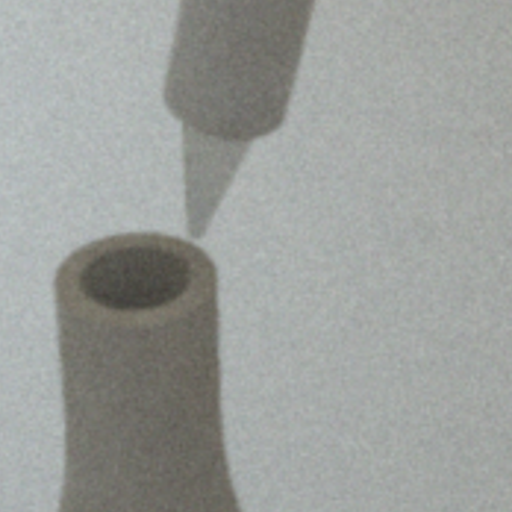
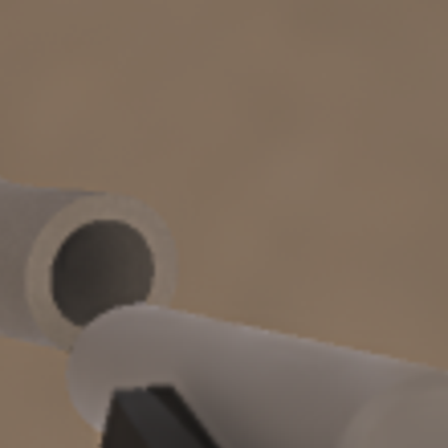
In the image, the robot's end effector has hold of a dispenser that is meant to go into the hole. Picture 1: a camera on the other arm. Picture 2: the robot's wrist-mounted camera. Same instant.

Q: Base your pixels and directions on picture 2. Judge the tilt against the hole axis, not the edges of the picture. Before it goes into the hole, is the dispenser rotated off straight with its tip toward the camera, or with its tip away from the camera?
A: It's rotated with its tip away from the camera.
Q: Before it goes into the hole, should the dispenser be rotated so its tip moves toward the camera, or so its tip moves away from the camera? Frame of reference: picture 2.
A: It should be rotated so its tip moves toward the camera.
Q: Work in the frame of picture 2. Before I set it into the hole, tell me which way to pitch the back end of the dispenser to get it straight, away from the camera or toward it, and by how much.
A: Away from the camera by 14°
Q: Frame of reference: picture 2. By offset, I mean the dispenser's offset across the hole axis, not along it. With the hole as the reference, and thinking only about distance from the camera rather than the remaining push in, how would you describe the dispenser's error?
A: Closer to the camera than the target
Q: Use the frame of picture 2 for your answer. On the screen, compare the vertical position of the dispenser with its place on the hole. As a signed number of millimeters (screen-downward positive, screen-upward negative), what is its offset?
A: +8.7 mm
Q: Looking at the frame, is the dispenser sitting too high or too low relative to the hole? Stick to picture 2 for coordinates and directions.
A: Too low
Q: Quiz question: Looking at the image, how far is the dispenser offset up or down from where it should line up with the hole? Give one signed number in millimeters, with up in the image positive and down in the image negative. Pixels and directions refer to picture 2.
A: -8.7 mm
